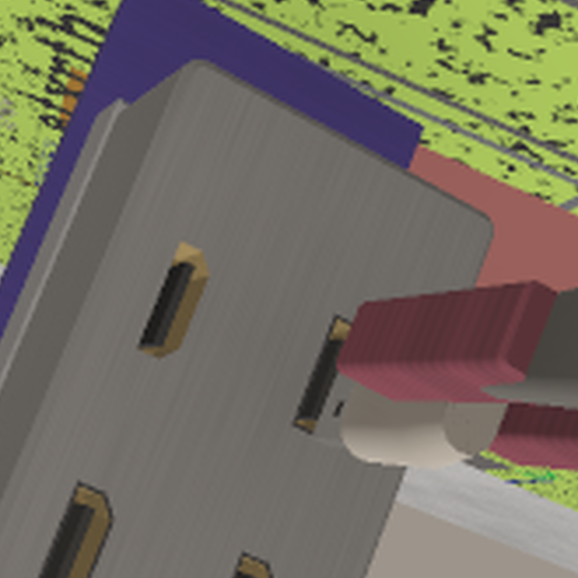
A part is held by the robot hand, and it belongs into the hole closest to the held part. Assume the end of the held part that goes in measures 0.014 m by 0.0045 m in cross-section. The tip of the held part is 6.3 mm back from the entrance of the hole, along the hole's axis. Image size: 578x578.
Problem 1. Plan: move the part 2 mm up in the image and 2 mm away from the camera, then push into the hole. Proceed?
Yes. It's already straight, so go ahead.
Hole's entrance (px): (333, 379)
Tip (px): (346, 393)
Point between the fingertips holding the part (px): (442, 385)
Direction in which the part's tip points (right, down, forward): [-0.31, 0.00, 0.95]
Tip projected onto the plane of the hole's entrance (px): (322, 393)
